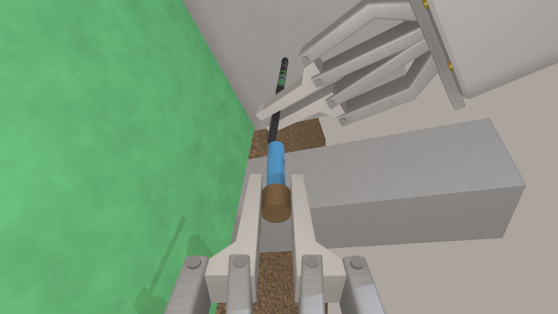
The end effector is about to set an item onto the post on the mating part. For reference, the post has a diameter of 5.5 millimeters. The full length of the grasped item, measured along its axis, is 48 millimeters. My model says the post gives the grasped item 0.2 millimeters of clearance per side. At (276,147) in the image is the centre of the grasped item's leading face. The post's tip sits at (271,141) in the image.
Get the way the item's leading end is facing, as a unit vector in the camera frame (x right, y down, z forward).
[-0.01, -0.68, 0.74]
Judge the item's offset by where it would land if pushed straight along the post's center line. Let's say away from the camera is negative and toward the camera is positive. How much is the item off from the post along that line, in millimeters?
+2 mm
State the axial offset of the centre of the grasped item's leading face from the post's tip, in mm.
9
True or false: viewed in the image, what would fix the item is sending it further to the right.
False
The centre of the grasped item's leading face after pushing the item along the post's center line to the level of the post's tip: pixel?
(277,139)
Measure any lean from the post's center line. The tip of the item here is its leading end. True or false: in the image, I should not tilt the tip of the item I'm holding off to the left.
True
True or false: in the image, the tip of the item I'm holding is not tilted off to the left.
False
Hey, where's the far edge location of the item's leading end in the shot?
(274,153)
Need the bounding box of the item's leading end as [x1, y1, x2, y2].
[267, 140, 284, 153]
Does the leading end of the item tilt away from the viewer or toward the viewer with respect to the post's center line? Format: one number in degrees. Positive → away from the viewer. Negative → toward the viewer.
-5.5
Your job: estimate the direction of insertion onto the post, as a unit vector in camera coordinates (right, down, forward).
[0.06, -0.59, 0.80]
